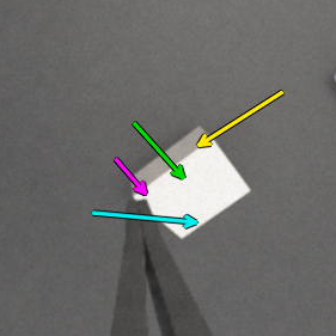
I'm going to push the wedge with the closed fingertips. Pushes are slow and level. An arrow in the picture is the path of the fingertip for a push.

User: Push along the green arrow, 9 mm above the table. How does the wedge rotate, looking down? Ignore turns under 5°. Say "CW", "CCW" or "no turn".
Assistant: no turn
